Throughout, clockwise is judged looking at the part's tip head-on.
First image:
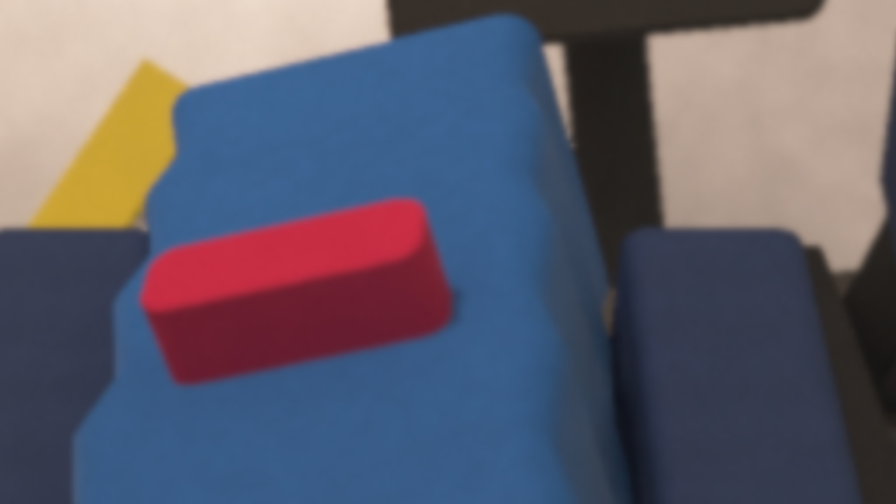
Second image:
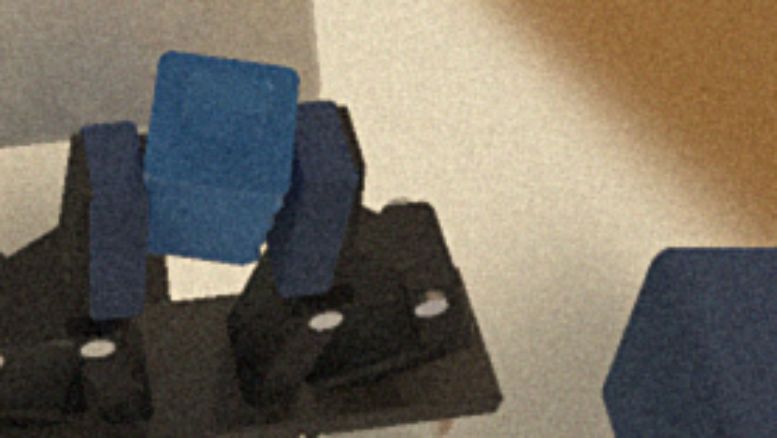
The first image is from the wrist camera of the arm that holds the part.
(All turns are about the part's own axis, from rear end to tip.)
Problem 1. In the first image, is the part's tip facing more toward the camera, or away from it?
Away
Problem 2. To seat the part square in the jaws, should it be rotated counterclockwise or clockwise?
Counterclockwise
